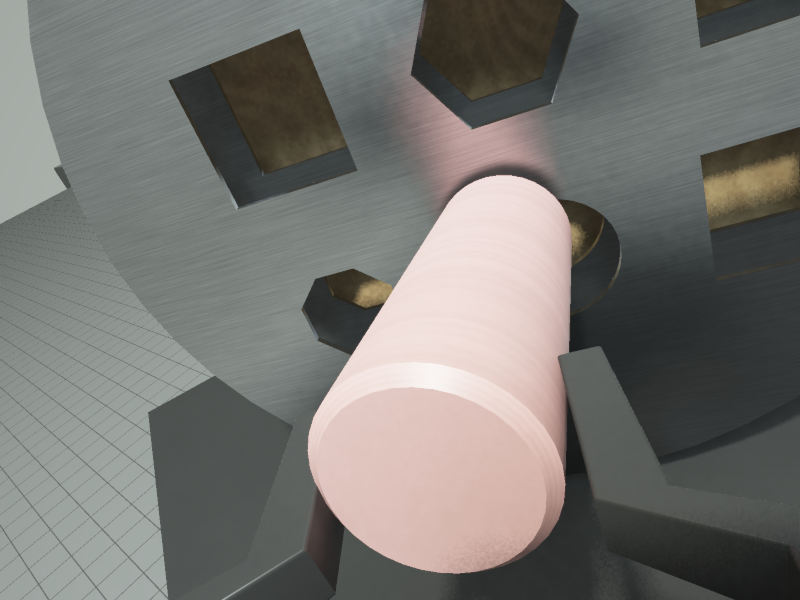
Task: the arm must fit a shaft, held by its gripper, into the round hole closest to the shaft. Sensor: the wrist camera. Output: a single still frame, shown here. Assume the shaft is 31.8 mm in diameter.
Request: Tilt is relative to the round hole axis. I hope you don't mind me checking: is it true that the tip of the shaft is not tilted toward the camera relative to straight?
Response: Yes
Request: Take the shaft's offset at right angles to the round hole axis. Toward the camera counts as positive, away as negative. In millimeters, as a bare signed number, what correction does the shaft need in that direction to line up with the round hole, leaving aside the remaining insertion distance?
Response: -11.1
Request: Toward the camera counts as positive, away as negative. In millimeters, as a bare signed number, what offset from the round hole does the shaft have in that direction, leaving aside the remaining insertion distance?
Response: 11.1
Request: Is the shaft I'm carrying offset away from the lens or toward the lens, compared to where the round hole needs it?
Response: It's offset toward the lens.
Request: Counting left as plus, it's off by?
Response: 10.2 mm
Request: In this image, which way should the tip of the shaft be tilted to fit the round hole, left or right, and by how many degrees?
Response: Left, 7 degrees
